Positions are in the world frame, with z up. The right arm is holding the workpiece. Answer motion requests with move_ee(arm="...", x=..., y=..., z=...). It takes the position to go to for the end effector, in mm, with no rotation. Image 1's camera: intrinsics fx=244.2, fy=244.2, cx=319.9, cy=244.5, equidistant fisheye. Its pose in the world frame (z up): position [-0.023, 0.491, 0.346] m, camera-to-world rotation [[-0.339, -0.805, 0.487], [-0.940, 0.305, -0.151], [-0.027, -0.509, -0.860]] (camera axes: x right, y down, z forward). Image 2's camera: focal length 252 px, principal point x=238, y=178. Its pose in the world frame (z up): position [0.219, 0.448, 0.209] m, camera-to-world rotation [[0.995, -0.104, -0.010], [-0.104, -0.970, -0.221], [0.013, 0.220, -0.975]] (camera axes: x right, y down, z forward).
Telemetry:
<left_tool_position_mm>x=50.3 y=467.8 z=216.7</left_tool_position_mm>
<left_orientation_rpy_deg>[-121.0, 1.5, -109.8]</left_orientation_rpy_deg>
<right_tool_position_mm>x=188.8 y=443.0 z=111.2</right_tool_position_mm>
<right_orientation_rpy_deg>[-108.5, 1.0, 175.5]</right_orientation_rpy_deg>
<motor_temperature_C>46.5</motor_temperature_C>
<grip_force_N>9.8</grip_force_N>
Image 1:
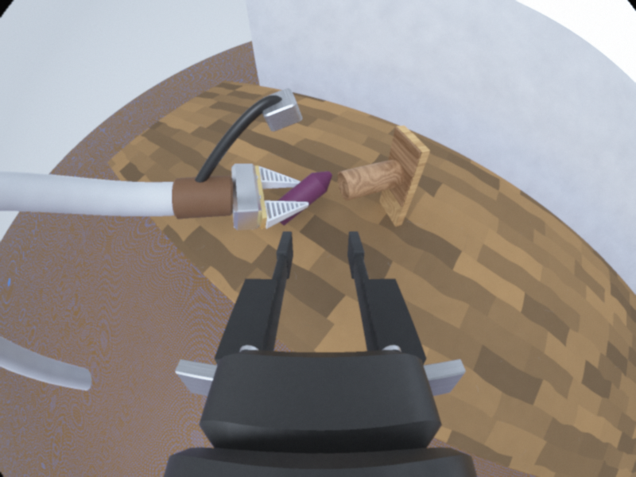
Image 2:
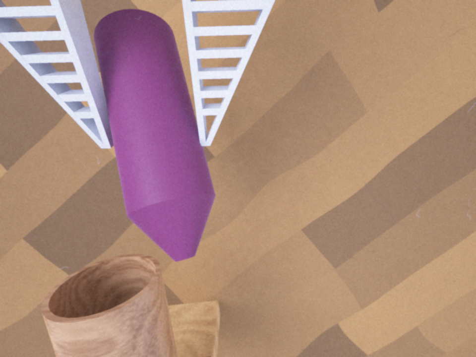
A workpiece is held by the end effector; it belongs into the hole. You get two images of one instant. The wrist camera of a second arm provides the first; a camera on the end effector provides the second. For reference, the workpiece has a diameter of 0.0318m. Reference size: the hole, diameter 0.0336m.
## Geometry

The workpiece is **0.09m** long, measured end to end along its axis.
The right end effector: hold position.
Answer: move_ee(arm="right", x=188.8, y=443.0, z=111.2)
